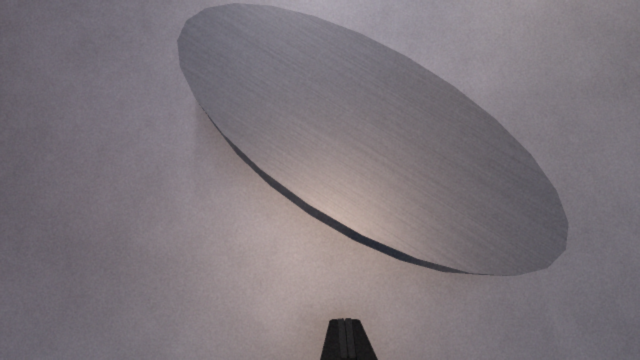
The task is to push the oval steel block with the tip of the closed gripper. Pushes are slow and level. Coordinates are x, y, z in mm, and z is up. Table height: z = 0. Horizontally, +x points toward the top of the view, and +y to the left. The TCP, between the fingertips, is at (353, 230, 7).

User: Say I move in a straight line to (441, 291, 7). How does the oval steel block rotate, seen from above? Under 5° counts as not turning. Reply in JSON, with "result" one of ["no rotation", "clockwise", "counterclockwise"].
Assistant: {"result": "no rotation"}
